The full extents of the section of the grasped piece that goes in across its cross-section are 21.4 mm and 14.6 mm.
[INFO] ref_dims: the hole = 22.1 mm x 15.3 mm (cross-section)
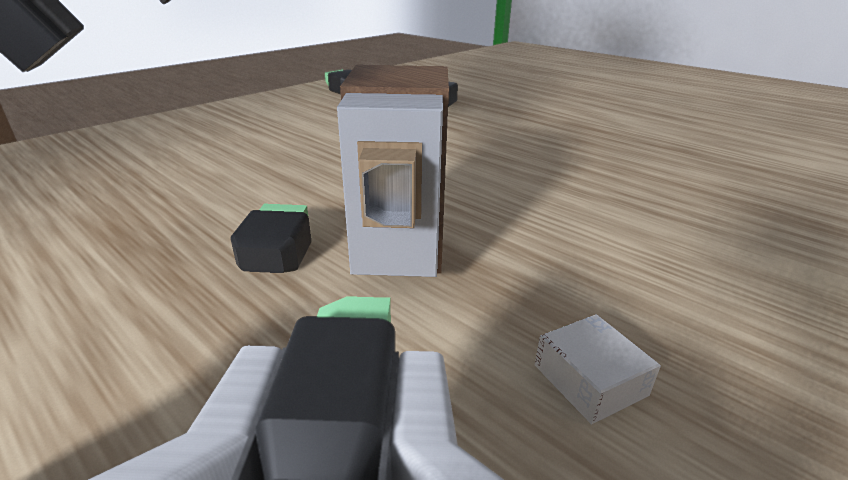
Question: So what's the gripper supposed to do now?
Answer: It's lined up and straight, so push it straight in.
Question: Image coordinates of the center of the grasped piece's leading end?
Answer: (357, 335)
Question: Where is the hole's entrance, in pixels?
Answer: (387, 195)
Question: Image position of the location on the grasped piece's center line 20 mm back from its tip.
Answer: (340, 413)
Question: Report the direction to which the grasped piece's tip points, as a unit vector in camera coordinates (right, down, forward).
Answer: [0.03, -0.52, 0.85]
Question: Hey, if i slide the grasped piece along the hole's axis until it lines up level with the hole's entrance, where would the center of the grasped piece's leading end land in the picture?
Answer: (387, 195)
